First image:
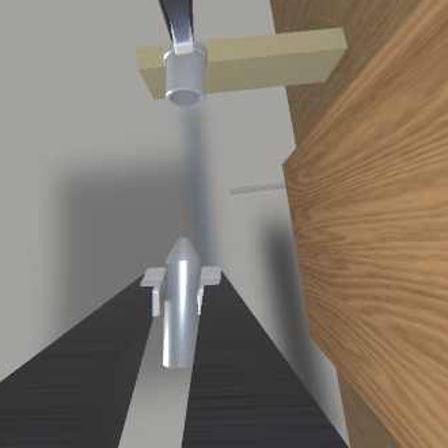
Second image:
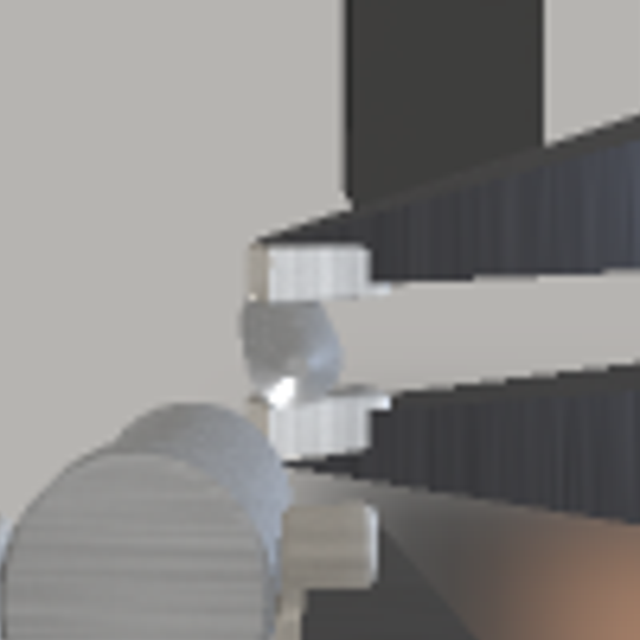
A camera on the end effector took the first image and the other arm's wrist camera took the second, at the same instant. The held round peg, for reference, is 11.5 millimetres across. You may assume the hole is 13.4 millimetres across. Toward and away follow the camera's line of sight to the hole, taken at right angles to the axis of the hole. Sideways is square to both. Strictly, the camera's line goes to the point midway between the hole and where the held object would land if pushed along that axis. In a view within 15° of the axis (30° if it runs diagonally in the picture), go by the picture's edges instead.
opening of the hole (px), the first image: (185, 98)
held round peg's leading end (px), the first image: (183, 237)
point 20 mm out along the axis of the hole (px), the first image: (185, 142)
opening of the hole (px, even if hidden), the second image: (192, 503)
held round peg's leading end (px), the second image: (297, 368)
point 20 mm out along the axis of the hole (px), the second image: (228, 443)
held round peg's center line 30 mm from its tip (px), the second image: (284, 329)
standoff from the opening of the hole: 56.2 mm
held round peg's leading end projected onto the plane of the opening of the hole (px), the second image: (223, 507)
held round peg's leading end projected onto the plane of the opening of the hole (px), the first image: (184, 95)
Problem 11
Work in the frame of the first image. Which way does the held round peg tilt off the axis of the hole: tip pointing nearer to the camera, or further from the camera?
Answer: nearer
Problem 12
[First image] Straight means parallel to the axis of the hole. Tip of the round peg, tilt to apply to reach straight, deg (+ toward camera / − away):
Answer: -10°
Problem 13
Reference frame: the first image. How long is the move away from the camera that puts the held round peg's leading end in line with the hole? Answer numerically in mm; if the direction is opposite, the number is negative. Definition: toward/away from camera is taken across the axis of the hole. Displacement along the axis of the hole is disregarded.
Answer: 2.5
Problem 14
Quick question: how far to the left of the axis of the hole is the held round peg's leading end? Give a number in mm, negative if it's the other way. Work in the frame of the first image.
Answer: 0.6
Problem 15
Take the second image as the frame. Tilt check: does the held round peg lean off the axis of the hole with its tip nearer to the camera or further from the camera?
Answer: nearer
